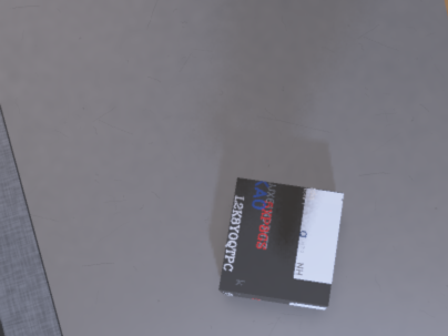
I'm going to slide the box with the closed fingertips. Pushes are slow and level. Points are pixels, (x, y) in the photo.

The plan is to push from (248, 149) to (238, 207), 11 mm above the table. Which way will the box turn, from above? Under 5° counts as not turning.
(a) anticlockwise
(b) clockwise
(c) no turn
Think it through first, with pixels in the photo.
In the photo, it goes mostly down.
The center of mass is at (282, 245).
The push's line passes left of the center of mass.
Pushing down, left of the center of mass, turns it counterclockwise.
Answer: a
